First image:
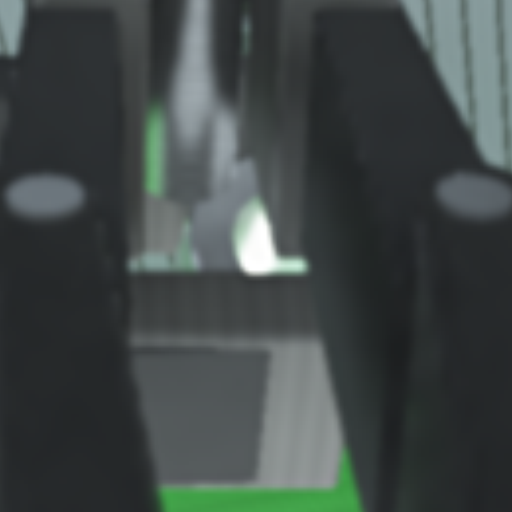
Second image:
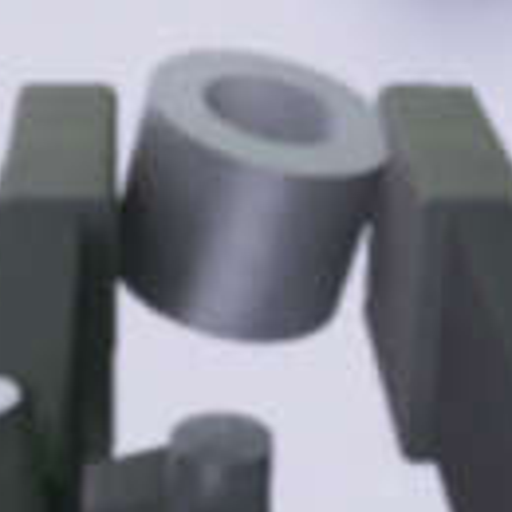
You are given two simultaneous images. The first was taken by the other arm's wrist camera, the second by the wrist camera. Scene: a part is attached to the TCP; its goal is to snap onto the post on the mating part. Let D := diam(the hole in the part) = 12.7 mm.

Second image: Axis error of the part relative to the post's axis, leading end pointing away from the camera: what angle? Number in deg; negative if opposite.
+7
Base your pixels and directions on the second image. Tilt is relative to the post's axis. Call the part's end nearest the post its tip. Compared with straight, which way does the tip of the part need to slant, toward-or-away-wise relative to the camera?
Toward the camera
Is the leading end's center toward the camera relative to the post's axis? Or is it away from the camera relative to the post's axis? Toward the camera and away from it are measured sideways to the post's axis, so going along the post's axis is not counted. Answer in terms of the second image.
away
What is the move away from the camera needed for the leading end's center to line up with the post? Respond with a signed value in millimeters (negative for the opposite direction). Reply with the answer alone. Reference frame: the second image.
-12
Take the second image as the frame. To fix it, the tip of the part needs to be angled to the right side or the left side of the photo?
It needs to be angled to the right side.
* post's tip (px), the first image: [186, 170]
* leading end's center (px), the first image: [293, 241]
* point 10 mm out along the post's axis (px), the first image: [182, 239]
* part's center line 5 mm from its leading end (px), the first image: [282, 265]
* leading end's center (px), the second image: [223, 274]
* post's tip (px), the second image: [221, 437]
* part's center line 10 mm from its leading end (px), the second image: [250, 184]
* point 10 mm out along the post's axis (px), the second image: [224, 338]
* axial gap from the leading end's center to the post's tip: 11 mm
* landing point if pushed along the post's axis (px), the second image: [220, 376]
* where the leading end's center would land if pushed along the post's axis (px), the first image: [301, 167]
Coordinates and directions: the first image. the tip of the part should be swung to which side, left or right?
left
